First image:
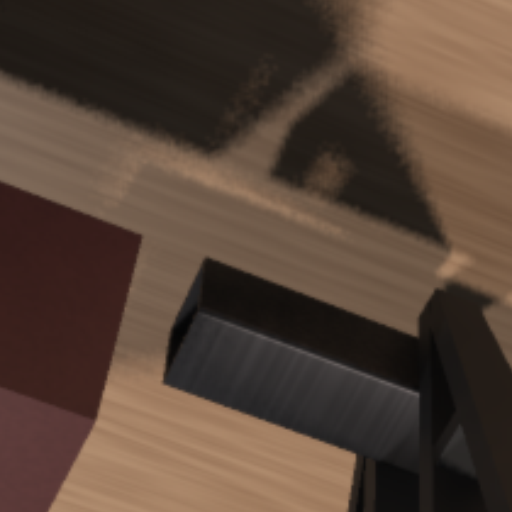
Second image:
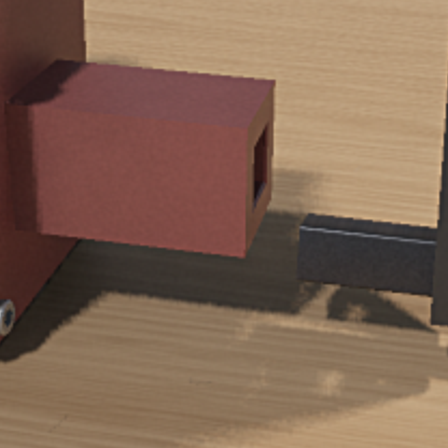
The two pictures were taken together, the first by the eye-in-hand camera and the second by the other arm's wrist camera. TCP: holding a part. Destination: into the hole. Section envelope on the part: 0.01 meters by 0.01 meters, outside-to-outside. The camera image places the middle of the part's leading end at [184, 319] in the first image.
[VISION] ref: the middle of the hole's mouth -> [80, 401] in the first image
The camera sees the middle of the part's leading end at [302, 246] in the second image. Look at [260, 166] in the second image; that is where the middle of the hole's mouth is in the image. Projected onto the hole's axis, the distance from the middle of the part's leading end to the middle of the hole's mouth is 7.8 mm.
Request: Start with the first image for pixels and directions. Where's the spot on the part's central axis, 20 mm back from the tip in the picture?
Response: [369, 388]
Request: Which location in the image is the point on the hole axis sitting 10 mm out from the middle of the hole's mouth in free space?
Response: [182, 437]
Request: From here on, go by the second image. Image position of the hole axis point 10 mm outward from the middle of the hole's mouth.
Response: [318, 172]
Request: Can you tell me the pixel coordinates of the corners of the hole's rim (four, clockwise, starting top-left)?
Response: [267, 124], [266, 182], [253, 209], [254, 149]
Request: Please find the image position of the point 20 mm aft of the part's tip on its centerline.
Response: [416, 259]
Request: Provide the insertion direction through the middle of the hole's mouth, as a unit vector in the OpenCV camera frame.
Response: [-0.98, -0.11, 0.14]
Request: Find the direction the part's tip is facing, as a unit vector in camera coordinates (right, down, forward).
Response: [-0.98, -0.11, 0.14]
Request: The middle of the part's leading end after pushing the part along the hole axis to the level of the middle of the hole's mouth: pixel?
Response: [258, 241]
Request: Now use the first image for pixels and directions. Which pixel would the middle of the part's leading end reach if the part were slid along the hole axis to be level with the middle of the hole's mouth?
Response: [109, 291]
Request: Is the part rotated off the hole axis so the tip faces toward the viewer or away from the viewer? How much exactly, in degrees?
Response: 0°
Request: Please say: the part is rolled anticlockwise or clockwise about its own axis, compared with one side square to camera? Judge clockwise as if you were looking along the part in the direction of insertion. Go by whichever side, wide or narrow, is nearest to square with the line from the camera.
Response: anticlockwise
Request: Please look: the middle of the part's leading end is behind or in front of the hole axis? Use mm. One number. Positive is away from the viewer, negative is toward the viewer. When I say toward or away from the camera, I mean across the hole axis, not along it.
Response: 9.8
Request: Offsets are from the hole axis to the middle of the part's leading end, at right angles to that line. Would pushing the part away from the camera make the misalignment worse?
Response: Yes
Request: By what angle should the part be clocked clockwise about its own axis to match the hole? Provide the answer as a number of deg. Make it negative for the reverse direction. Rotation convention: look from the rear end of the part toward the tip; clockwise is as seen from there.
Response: -13
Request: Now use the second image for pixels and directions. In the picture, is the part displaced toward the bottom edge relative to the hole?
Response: Yes
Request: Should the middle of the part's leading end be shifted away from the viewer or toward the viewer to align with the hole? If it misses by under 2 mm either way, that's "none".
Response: toward
